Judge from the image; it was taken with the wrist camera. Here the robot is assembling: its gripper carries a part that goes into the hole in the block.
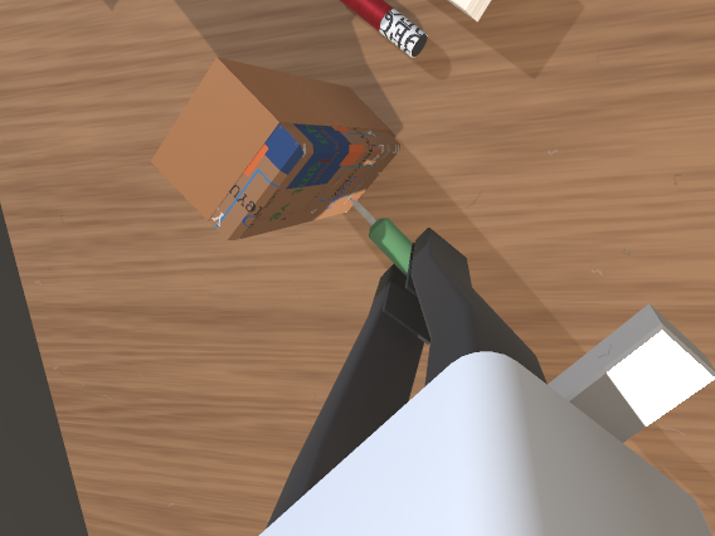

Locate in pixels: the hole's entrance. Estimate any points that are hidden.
(335, 181)

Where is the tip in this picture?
(349, 198)

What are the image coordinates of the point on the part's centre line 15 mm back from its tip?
(378, 228)

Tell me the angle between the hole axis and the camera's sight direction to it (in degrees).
73.2

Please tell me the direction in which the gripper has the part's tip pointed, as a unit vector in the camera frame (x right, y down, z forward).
[-0.69, -0.72, 0.02]

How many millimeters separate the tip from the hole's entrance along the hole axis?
8 mm

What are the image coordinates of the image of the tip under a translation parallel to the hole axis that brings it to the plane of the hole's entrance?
(334, 182)
